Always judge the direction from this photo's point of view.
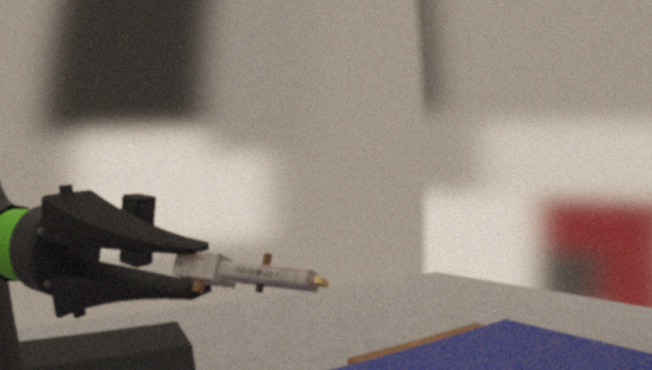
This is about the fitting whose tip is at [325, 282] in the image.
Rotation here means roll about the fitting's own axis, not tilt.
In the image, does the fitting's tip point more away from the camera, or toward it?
Toward
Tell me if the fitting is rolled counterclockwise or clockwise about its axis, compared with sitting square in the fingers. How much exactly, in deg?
28.6 deg clockwise
